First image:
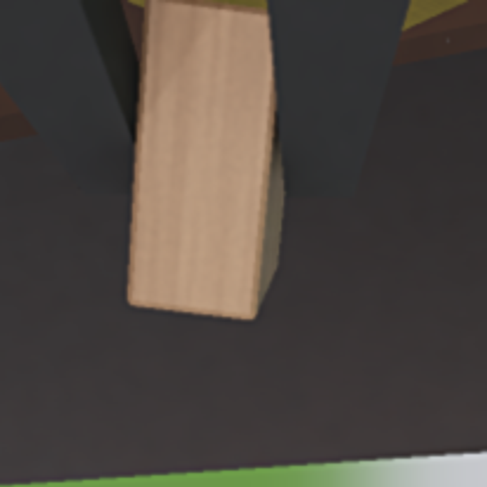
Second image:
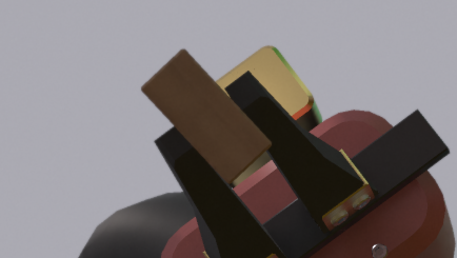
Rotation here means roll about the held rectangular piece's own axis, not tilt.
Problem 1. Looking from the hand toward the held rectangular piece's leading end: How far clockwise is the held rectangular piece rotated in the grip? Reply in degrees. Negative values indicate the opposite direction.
6
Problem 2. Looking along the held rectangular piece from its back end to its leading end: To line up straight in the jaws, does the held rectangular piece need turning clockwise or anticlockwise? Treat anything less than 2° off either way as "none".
Anticlockwise
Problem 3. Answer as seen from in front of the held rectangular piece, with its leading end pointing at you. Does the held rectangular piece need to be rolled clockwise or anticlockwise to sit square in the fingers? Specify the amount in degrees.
6° clockwise
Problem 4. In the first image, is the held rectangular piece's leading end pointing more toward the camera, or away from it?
Away
